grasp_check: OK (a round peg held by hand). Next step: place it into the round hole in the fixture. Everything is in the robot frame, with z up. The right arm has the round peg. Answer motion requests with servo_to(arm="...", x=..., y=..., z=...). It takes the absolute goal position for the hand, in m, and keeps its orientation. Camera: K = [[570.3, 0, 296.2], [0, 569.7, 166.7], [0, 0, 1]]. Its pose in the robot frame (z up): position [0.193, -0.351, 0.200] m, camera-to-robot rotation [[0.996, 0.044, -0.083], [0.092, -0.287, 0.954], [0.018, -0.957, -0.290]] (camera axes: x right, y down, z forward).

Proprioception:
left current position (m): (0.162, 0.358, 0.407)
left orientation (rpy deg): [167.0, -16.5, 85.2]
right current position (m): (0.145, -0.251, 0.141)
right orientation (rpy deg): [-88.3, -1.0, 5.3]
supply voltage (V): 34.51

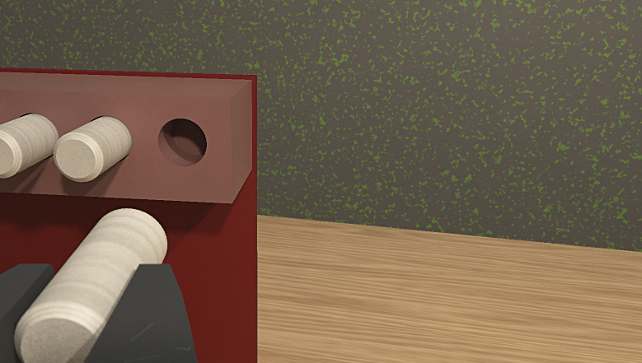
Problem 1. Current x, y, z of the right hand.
(0.145, -0.251, 0.141)
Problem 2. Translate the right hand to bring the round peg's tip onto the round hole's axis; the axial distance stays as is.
servo_to(arm="right", x=0.134, y=-0.251, z=0.144)
